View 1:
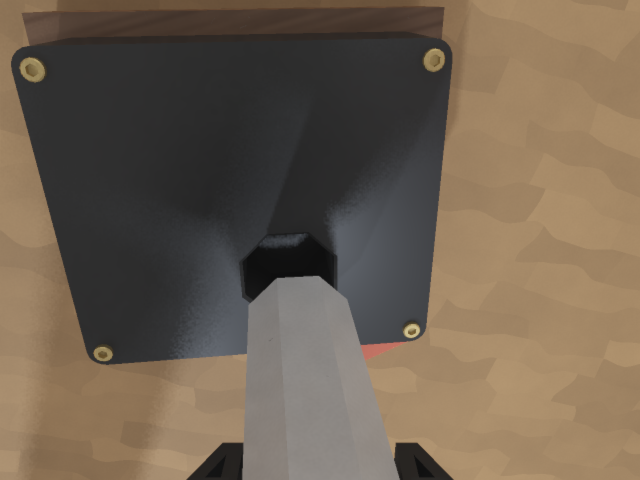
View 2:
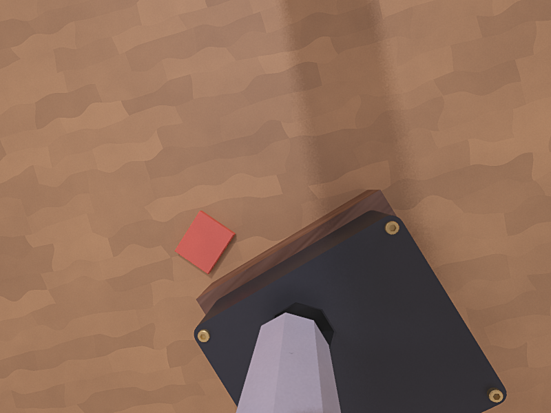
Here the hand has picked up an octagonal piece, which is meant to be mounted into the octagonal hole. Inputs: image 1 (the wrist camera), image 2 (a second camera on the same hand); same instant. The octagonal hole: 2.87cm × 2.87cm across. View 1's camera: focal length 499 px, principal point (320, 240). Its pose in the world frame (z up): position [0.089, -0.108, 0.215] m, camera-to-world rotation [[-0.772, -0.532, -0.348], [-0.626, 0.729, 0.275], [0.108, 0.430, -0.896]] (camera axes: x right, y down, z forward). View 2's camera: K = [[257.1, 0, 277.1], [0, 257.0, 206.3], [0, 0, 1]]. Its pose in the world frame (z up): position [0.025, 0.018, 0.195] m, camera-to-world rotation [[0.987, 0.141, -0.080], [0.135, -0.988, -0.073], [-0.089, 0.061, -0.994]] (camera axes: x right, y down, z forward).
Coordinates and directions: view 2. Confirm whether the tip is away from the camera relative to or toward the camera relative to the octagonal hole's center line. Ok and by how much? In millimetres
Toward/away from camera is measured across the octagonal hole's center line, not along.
Toward, 3.5 mm
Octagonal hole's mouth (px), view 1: (289, 277)
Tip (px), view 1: (298, 319)
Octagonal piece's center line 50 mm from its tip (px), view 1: (315, 459)
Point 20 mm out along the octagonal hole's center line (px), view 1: (293, 312)
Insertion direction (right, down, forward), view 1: [-0.11, -0.43, 0.90]
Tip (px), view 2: (291, 348)
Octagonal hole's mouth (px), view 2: (301, 336)
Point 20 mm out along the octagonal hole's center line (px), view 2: (301, 364)
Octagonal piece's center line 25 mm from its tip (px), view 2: (288, 397)
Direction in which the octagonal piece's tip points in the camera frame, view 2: [0.09, -0.06, 0.99]
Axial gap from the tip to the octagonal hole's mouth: 15.8 mm
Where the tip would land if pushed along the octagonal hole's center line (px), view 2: (292, 328)
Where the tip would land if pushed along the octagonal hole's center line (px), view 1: (295, 291)
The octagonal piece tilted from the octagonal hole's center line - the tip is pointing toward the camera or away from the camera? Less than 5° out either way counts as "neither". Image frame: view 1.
neither
